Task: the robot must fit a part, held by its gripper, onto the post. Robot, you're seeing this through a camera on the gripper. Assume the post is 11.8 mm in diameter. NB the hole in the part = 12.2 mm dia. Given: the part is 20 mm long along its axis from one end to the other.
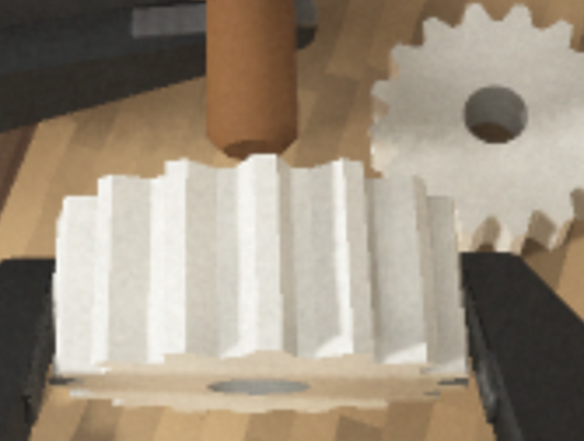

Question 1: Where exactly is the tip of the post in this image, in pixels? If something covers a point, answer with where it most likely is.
[253, 150]
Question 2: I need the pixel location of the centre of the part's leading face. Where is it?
[254, 221]
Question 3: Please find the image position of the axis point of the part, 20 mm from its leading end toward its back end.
[258, 385]
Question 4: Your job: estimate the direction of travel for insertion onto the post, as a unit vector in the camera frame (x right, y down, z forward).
[0.00, -0.92, 0.39]
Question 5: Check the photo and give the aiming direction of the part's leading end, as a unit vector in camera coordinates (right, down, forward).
[0.00, -0.92, 0.39]
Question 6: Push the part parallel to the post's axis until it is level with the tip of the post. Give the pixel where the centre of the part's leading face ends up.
[253, 150]
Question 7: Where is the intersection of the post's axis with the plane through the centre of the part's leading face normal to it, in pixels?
[254, 221]
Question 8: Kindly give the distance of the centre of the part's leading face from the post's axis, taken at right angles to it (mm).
0.0 mm
